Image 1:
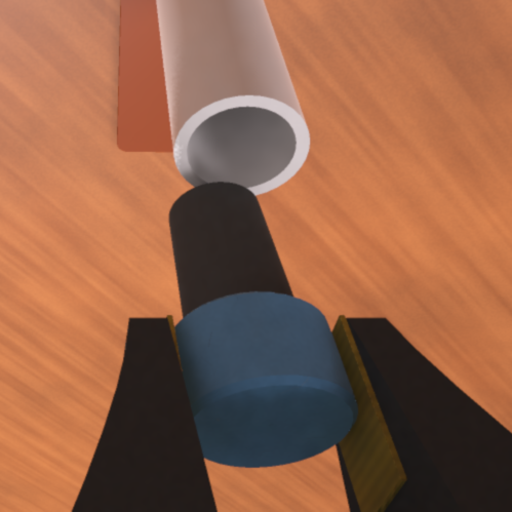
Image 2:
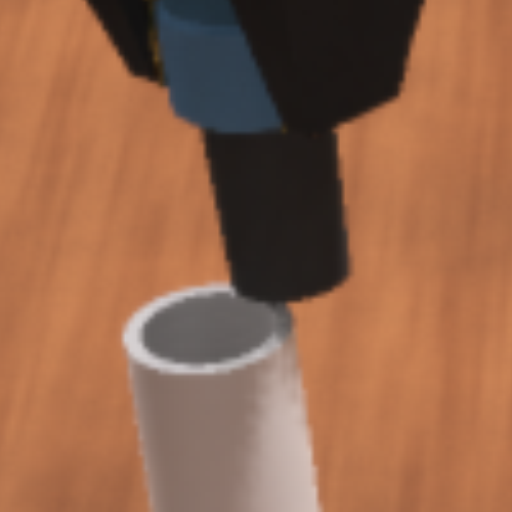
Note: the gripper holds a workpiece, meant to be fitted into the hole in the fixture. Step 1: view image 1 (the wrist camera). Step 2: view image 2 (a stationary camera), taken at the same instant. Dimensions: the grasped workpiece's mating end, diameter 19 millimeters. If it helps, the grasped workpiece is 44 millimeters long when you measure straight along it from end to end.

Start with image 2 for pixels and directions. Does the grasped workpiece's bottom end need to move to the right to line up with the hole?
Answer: No
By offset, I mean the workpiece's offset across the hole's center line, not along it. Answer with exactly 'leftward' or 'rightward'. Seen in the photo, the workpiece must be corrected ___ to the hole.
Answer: leftward
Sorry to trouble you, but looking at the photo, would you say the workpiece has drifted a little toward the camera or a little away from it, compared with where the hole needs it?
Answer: away
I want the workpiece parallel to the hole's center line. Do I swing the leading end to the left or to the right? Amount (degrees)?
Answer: Left, 1°
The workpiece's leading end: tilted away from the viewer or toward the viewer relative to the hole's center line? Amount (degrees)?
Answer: Toward, 5°
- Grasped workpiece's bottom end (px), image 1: (213, 214)
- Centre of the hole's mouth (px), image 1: (240, 149)
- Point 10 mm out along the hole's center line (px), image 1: (248, 185)
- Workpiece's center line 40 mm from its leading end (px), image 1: (261, 402)
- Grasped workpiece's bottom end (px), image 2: (291, 275)
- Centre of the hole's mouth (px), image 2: (208, 328)
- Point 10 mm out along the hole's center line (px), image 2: (200, 268)
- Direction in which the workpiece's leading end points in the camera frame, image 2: [0.11, 0.86, 0.50]
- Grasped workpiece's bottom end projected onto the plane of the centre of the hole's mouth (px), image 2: (294, 297)
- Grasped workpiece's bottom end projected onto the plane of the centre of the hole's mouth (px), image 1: (211, 200)
